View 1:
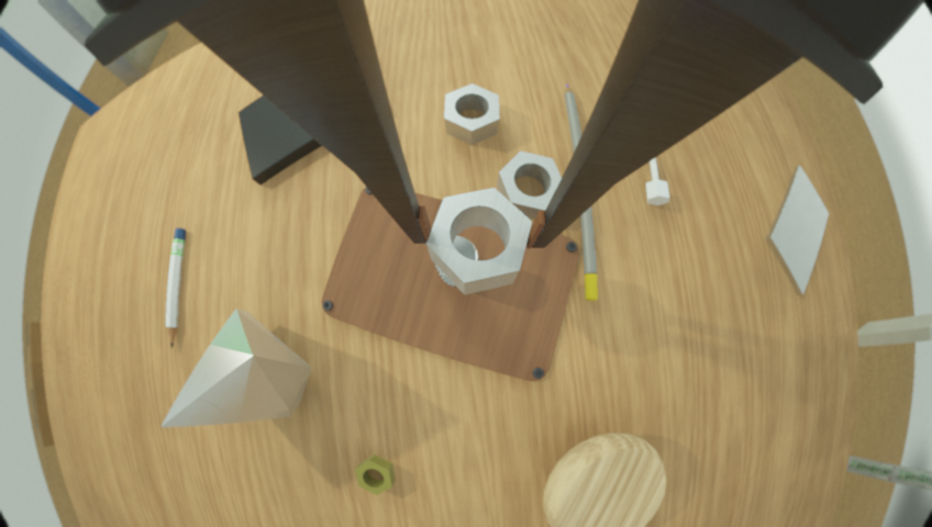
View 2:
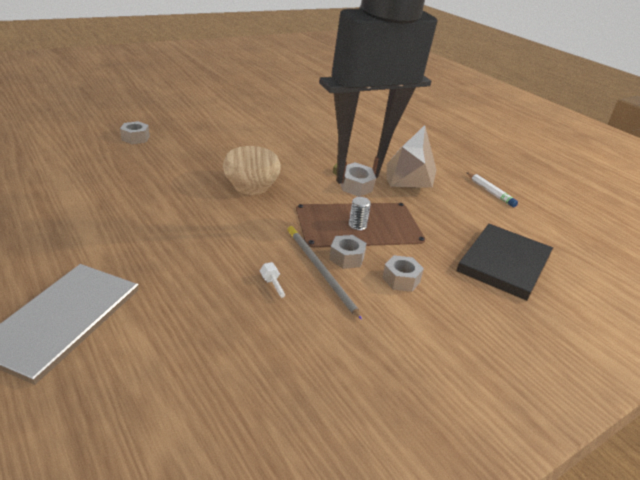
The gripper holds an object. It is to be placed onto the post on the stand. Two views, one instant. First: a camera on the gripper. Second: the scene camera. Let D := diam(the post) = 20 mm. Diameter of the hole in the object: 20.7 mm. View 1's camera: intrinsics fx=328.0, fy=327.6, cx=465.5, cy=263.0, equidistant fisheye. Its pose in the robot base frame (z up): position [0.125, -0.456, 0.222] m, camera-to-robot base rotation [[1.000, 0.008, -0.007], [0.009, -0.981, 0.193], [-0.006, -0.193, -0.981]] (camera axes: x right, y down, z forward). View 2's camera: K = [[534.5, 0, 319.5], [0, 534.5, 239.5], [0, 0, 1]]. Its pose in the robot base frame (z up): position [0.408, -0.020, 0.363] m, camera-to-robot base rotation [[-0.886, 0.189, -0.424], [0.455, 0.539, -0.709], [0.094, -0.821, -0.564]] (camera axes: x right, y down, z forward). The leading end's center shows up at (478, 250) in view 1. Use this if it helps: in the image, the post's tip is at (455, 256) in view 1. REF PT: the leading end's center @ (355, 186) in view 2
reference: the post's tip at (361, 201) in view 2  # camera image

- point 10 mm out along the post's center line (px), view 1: (454, 251)
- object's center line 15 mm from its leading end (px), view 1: (479, 234)
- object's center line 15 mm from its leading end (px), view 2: (358, 174)
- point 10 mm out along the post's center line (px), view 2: (362, 193)
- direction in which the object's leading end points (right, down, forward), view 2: [-0.15, 0.74, 0.65]
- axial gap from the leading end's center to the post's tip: 19 mm
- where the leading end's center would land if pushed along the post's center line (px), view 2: (353, 201)
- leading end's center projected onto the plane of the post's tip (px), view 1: (477, 260)
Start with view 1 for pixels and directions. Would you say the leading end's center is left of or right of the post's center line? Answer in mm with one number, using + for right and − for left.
+9
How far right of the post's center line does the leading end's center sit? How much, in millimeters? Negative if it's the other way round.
+9
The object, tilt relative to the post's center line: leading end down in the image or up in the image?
down
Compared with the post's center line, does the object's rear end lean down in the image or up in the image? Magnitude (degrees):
up, 8 degrees
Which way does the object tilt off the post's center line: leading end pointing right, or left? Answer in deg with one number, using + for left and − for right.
0
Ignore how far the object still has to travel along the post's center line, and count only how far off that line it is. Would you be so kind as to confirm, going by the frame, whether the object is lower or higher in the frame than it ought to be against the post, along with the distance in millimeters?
Lower, 2 mm
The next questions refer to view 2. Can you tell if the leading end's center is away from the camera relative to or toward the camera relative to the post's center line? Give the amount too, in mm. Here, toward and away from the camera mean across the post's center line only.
toward, 4 mm
